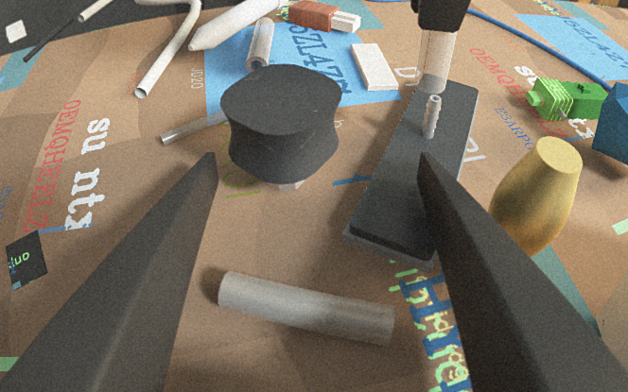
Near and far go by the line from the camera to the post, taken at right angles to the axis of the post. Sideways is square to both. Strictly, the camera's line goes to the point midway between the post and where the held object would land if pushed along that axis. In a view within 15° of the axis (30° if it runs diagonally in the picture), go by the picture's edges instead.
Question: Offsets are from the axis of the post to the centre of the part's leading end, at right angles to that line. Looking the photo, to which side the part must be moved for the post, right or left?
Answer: Right
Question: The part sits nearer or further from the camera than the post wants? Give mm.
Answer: Nearer, 5 mm.
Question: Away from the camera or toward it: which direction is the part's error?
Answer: Toward the camera.
